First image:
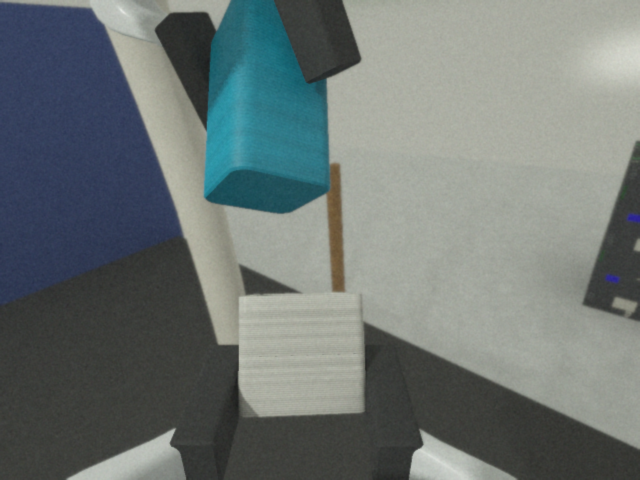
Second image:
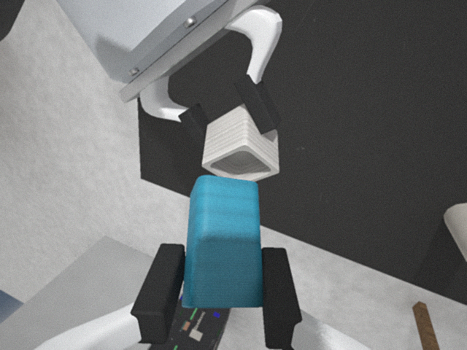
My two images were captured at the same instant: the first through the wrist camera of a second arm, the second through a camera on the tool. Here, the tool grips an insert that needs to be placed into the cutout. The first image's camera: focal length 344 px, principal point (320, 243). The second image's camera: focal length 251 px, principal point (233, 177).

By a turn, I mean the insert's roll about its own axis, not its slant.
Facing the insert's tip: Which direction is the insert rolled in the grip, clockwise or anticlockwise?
anticlockwise
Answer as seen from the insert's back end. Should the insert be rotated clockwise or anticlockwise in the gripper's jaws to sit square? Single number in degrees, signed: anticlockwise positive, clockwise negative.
18
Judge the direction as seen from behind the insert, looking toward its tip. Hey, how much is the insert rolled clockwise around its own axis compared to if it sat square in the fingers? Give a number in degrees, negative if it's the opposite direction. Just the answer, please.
18
